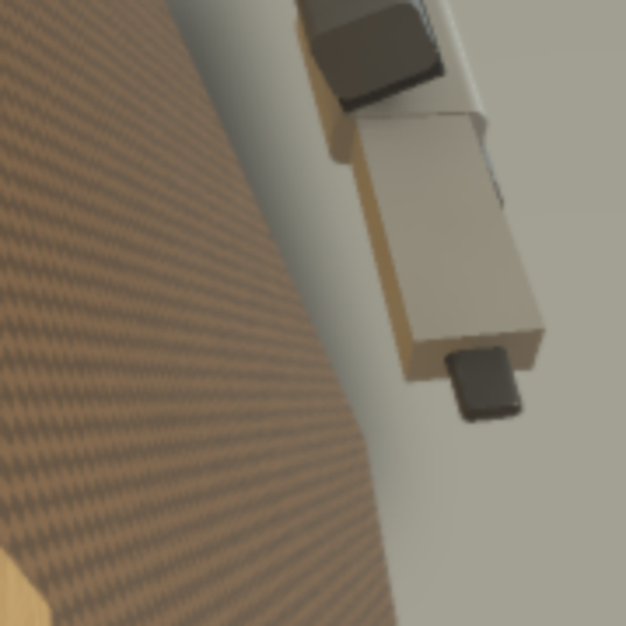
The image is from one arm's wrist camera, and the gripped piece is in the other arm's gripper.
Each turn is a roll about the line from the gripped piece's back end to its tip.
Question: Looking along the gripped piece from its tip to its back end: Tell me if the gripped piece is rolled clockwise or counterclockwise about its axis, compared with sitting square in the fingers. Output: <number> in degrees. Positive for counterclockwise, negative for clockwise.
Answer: -26.0

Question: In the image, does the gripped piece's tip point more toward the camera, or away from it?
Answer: Toward
